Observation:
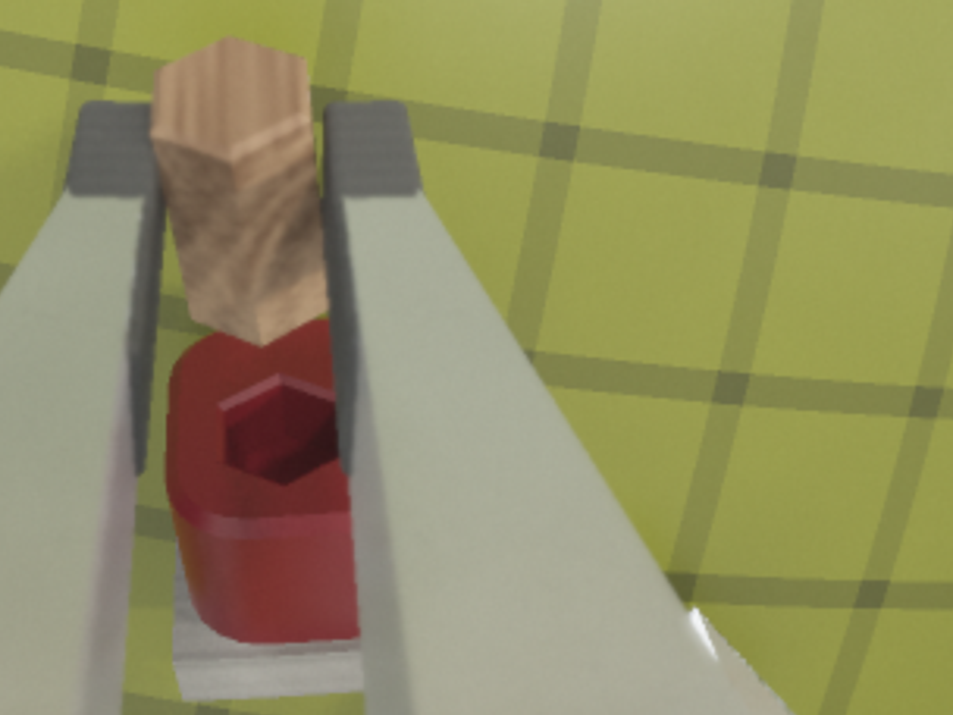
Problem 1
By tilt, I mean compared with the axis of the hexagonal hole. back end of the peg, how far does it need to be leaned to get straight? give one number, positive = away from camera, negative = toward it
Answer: +7.2°

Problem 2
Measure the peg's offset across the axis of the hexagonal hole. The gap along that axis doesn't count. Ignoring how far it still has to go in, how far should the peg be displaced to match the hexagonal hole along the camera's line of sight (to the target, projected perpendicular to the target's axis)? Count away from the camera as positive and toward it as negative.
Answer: +14.2 mm
